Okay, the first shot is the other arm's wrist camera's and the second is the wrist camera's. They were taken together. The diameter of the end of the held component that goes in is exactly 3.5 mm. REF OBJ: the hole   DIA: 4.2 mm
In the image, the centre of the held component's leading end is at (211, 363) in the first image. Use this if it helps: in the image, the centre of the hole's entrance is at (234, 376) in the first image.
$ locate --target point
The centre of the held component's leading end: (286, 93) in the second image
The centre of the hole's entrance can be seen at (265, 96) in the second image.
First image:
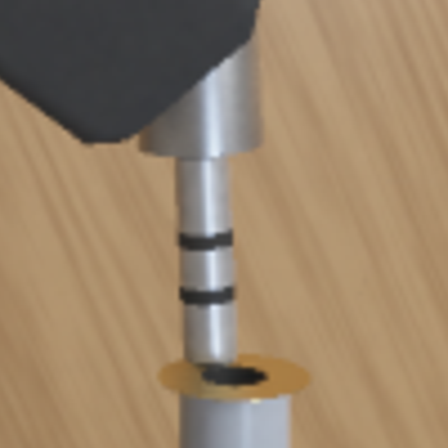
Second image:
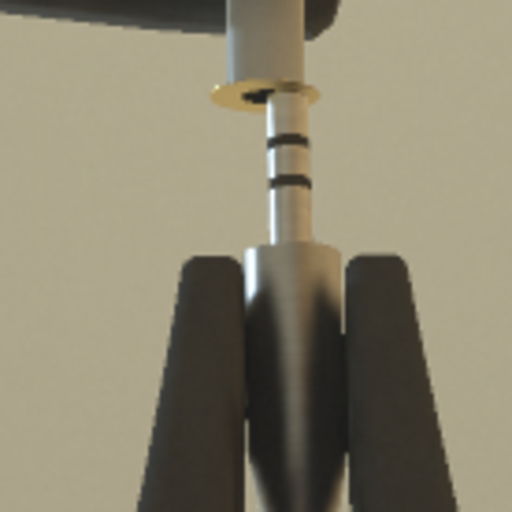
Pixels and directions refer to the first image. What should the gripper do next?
Swing the held component's back end 3° to the right, pivoting on its leading end. Shift the held component 1.4 mm to the right and 1.9 mm toward the viewer. Then guide it straight in.
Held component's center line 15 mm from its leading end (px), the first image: (200, 129)
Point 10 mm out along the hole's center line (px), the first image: (235, 219)
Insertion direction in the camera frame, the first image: [-0.01, 0.99, 0.11]
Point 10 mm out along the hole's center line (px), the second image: (265, 211)
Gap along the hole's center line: 0.2 mm
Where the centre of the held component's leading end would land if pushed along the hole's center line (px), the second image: (286, 90)
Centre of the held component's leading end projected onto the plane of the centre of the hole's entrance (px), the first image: (211, 367)
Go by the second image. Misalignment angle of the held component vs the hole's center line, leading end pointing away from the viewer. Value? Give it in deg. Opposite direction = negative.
3
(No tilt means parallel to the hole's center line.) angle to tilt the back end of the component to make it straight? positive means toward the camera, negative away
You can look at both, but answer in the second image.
-3°
